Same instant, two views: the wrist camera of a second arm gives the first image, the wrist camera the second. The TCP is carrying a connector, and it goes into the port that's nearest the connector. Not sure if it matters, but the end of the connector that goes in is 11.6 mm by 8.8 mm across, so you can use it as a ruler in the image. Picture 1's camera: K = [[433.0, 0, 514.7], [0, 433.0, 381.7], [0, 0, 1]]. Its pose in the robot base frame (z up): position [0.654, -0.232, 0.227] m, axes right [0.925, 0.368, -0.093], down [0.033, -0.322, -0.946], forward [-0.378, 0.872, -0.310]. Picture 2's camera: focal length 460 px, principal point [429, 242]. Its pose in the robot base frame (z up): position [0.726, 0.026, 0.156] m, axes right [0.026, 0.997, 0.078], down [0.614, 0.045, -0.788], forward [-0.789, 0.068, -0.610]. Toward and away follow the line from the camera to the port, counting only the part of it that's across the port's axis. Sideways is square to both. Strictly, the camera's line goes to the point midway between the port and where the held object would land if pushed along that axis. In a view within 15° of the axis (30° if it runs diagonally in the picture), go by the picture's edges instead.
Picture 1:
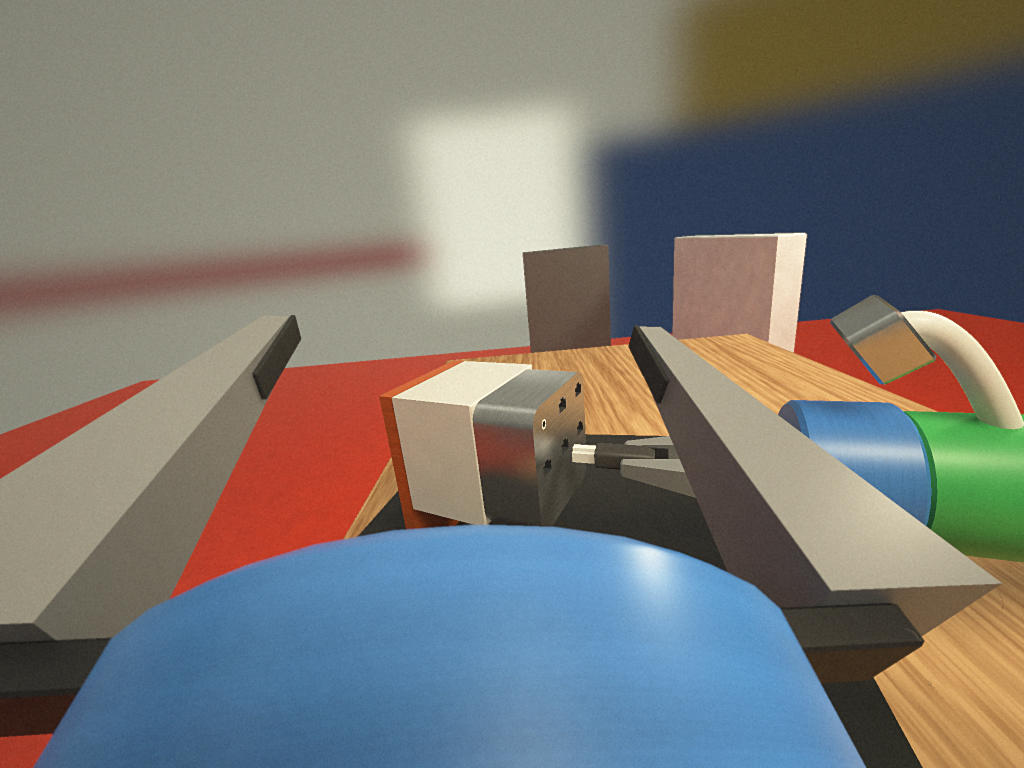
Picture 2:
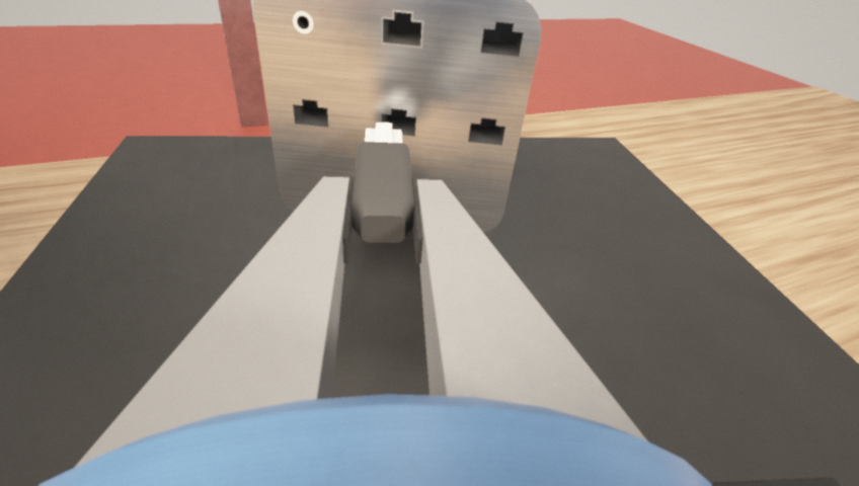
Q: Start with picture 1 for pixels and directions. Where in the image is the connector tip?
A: [573, 453]
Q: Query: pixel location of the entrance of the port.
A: [565, 446]
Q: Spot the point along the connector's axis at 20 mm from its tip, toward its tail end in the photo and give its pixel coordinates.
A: [603, 455]
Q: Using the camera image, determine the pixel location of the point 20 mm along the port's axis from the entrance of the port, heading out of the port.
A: [593, 450]
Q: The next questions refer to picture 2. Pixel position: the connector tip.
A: [383, 138]
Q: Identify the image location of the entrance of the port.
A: [398, 125]
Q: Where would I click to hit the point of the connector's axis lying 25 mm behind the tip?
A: [383, 175]
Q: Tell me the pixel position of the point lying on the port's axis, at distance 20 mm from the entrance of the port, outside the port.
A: [390, 150]
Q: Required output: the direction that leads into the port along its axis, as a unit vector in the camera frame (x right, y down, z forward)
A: [0.07, -0.61, 0.79]
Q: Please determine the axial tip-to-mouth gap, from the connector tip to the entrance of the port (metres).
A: 0.008
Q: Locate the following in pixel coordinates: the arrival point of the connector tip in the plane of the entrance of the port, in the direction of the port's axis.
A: [386, 129]
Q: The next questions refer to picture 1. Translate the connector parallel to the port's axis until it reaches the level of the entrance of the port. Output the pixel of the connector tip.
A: [563, 451]
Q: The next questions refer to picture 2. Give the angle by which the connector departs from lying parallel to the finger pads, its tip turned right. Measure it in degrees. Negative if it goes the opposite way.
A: 0
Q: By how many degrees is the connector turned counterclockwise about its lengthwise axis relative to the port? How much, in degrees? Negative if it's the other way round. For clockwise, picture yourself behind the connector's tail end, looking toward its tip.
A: 0
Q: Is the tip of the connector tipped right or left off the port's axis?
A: Left
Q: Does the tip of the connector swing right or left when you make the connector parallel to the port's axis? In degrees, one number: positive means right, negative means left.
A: 8
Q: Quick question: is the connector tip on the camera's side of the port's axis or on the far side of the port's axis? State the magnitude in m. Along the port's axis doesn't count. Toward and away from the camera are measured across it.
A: 0.003 m to the far side
